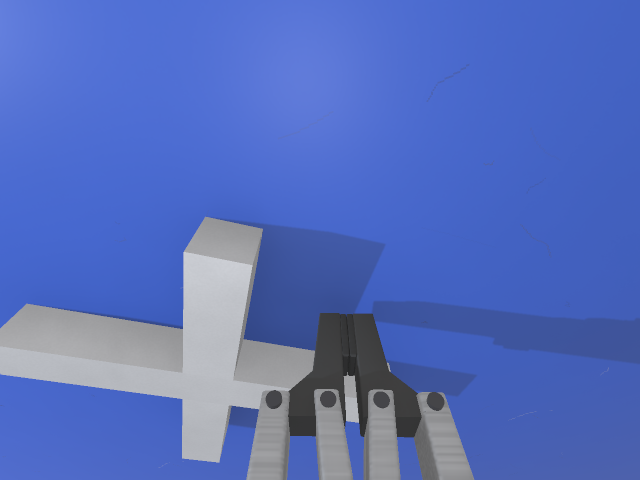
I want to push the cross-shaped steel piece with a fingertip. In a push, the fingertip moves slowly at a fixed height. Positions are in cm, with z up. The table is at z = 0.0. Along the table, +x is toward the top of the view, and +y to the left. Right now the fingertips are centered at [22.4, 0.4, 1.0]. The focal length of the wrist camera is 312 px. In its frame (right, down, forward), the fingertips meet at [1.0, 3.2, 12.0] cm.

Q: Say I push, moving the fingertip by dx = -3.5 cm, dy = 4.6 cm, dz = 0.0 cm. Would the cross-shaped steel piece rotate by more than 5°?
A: Yes

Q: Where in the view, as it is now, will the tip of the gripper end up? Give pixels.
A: [239, 376]

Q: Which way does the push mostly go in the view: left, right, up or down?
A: left

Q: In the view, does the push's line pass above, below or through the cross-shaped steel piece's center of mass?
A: Below it

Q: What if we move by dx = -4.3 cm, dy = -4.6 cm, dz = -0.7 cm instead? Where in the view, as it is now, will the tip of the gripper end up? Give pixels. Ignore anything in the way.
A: [436, 372]

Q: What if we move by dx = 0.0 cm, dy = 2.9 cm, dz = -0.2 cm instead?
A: [271, 318]
